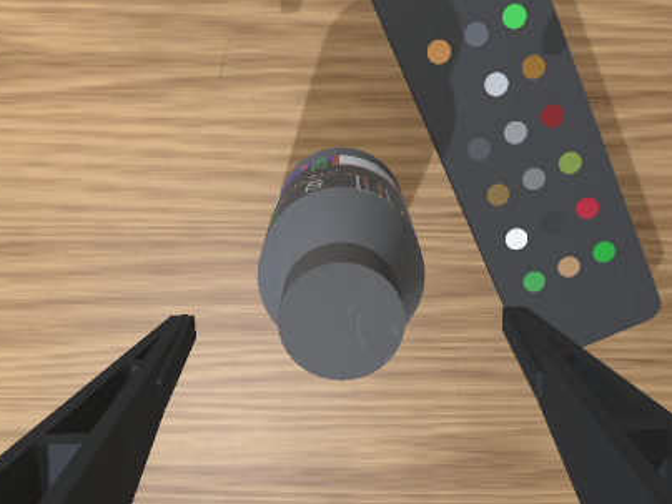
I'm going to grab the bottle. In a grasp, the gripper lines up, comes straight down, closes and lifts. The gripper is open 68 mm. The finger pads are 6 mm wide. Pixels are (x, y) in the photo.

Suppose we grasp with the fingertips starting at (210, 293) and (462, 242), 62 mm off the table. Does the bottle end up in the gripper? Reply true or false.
true
